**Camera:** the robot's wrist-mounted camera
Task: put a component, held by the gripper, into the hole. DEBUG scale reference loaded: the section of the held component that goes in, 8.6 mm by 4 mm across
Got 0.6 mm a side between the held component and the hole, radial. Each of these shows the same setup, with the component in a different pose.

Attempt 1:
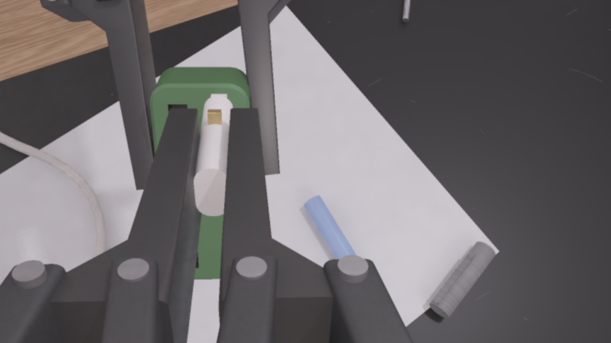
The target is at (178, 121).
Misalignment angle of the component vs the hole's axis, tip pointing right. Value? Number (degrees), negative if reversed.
-2.6
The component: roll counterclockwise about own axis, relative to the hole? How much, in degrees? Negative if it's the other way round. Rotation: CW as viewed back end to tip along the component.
0.0
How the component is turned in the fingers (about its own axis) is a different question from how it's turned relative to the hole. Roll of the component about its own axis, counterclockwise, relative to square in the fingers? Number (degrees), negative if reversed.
0.0
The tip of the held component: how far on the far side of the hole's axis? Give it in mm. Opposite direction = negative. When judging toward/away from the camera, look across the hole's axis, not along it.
-9.3
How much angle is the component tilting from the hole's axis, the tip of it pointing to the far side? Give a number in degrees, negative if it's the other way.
-7.4
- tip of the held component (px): (220, 105)
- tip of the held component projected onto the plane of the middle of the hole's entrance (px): (221, 99)

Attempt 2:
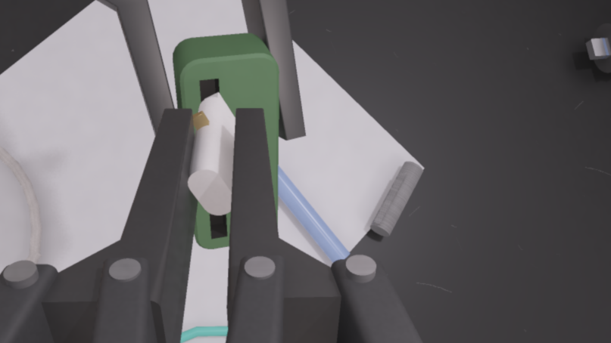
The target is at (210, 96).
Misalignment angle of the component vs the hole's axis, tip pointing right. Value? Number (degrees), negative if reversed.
13.1
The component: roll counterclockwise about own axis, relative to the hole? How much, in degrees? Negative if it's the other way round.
27.5
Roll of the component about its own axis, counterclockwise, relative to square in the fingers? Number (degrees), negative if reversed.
27.5
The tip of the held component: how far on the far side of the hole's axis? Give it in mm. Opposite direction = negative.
0.9
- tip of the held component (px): (220, 105)
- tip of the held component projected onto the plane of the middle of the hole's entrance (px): (216, 97)

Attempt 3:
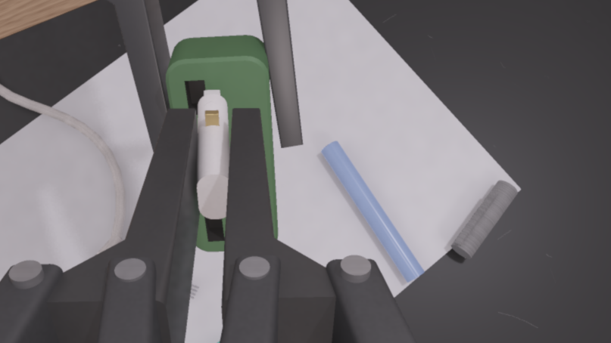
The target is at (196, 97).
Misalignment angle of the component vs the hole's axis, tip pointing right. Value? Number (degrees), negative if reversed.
-4.6
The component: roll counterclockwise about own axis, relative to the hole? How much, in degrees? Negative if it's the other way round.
-3.2
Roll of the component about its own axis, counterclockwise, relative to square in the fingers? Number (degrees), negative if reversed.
-0.2
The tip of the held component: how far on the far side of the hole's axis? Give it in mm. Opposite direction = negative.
-1.1
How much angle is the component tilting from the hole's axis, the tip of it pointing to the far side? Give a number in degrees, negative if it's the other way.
-4.3
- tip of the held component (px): (212, 100)
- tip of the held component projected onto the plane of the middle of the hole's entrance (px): (213, 97)

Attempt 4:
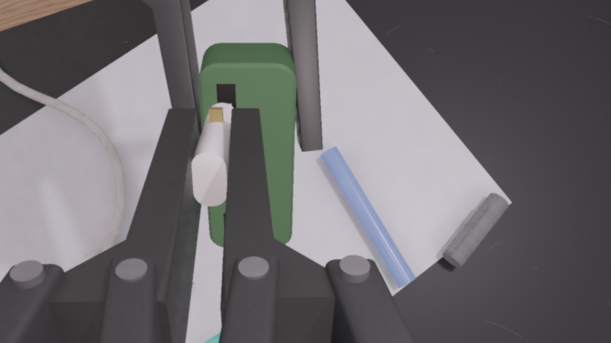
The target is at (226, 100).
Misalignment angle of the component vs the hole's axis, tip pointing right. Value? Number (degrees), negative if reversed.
3.0
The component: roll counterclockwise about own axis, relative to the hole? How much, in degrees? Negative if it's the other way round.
1.6
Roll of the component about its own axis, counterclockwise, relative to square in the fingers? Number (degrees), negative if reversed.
1.4
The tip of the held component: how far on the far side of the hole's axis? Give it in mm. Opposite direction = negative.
0.4
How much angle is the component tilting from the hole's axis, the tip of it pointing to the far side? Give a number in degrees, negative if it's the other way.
7.6
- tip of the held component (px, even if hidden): (225, 116)
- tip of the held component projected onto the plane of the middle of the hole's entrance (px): (227, 101)
